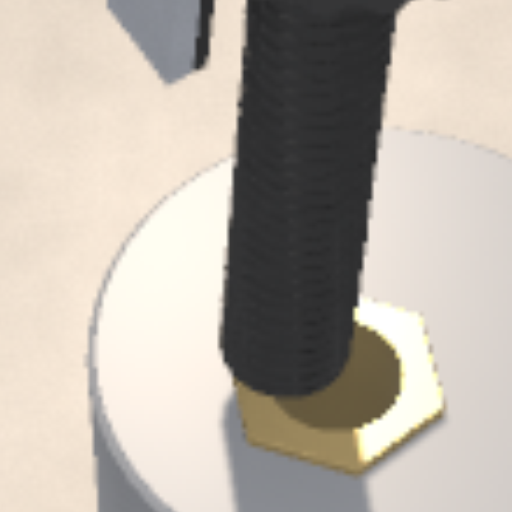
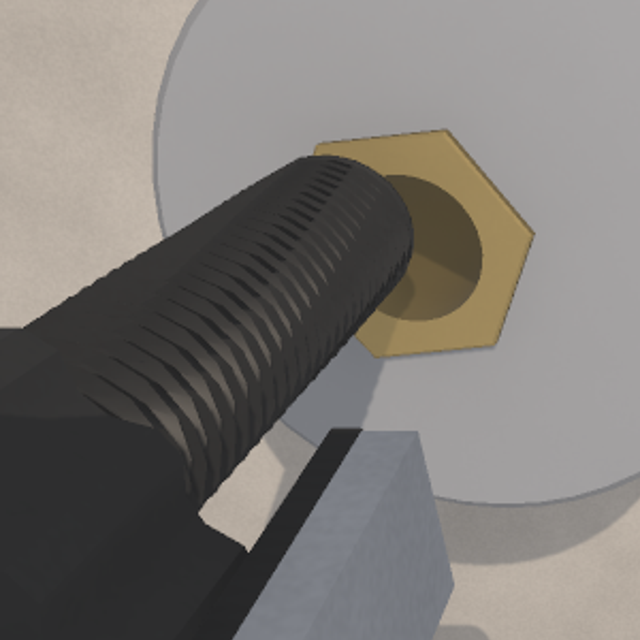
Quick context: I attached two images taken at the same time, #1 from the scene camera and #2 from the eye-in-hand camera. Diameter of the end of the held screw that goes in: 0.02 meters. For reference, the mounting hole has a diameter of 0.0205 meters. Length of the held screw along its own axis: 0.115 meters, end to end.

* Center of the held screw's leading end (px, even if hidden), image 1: (284, 347)
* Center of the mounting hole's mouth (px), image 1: (335, 374)
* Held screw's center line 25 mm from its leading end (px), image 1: (296, 243)
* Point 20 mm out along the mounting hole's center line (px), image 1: (338, 295)
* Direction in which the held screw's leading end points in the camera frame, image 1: [-0.06, 0.56, 0.83]
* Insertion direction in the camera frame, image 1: [-0.01, 0.54, 0.84]
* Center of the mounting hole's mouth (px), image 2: (407, 249)
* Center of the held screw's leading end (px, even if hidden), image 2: (340, 228)
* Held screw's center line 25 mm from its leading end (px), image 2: (275, 282)
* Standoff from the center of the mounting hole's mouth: 6.5 mm
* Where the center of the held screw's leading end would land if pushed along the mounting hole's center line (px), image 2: (356, 217)
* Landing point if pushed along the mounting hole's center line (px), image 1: (284, 373)
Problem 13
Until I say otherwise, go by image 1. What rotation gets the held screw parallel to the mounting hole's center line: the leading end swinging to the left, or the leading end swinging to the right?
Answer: Right
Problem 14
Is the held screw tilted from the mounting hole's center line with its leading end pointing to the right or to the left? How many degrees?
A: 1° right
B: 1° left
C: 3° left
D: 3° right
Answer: C
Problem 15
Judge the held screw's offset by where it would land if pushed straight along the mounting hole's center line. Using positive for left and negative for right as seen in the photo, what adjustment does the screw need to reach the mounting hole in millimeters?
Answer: -7.7 mm
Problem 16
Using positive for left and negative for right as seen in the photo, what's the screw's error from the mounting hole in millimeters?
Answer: +7.7 mm
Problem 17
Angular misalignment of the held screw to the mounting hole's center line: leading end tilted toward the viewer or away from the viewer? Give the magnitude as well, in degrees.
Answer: 1° toward
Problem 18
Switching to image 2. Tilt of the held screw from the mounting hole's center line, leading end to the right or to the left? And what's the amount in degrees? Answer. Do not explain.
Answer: 3° left
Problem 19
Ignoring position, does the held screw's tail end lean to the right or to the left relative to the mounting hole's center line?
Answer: Right
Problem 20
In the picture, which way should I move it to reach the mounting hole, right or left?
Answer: right
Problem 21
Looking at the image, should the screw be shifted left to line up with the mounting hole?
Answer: No
